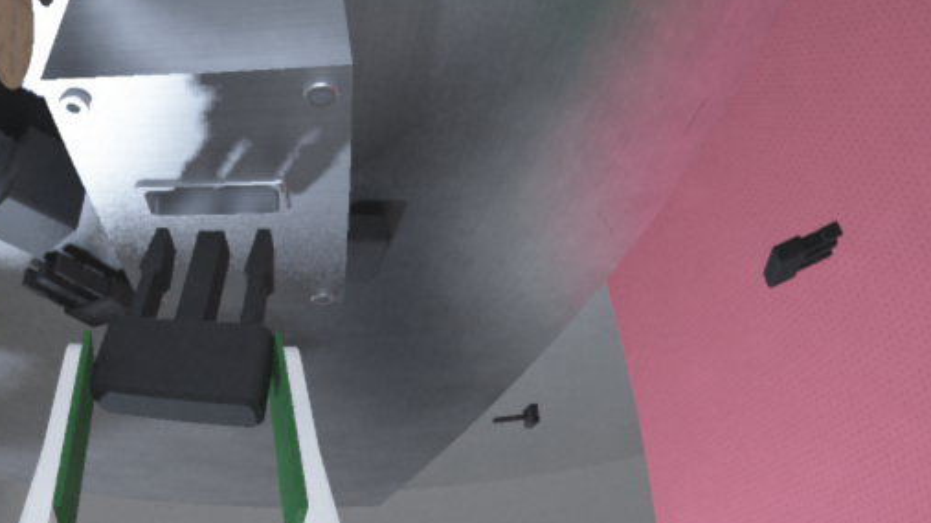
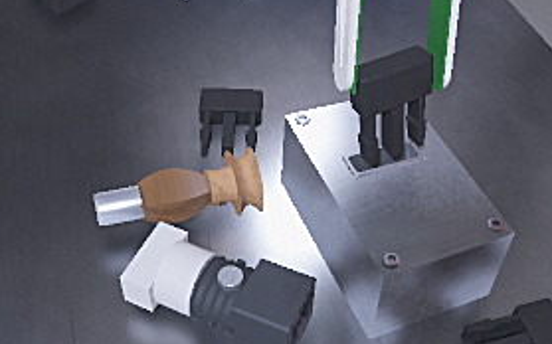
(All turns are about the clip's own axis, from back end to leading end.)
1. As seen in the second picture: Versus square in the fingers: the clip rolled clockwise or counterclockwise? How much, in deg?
13 degrees counterclockwise
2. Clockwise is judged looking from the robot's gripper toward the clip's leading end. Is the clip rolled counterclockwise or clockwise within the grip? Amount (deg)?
13 degrees counterclockwise
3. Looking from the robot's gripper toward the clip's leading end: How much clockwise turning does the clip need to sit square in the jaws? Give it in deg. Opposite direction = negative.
13
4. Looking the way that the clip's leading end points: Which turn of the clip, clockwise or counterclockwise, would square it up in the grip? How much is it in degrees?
13 degrees clockwise
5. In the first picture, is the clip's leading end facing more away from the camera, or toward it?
Away
